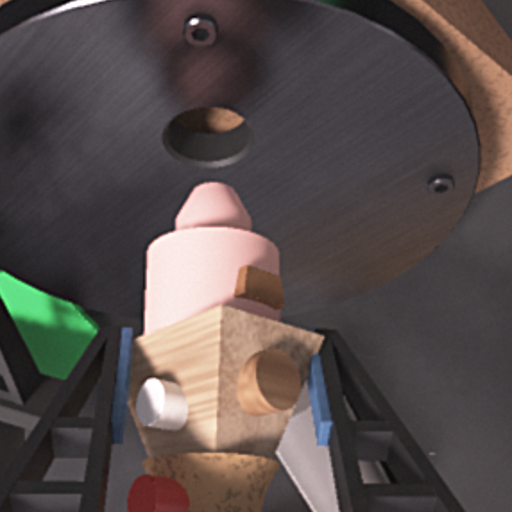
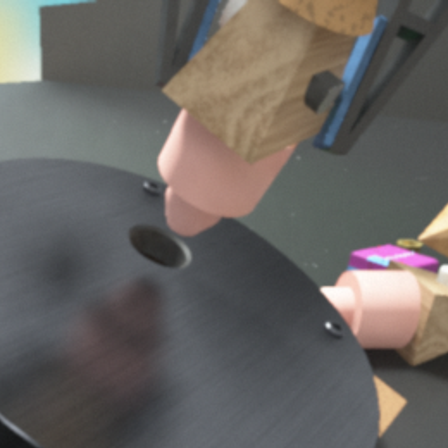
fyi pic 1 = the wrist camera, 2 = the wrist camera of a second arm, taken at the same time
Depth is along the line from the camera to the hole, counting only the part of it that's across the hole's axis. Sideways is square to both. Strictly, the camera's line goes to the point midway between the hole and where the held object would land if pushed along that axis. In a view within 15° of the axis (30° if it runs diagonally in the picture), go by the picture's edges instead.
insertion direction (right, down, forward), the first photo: [0.00, -0.89, 0.45]
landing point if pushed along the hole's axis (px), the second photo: [164, 256]
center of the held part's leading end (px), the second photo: [182, 224]
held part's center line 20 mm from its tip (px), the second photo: [224, 152]
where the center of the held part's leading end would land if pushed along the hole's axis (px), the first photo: [214, 152]
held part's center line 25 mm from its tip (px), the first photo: [212, 318]
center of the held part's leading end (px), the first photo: [214, 193]
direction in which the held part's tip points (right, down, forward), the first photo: [0.01, -0.94, 0.34]
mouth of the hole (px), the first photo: [208, 139]
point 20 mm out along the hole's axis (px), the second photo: [196, 175]
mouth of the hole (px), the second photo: [159, 245]
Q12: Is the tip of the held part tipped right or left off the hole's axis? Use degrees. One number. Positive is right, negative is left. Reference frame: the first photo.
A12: +1
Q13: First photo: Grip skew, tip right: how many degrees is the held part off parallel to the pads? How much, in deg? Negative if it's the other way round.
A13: 0
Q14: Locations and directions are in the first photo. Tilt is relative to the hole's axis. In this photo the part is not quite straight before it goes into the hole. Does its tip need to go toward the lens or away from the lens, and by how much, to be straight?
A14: Away from the lens, 7°
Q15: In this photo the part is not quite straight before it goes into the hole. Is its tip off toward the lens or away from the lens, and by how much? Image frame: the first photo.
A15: Toward the lens, 7°
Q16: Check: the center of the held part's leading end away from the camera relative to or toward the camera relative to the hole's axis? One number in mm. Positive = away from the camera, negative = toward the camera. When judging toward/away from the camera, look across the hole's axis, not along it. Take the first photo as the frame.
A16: +4
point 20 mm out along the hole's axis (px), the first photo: [207, 227]
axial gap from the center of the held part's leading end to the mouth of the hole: 10 mm
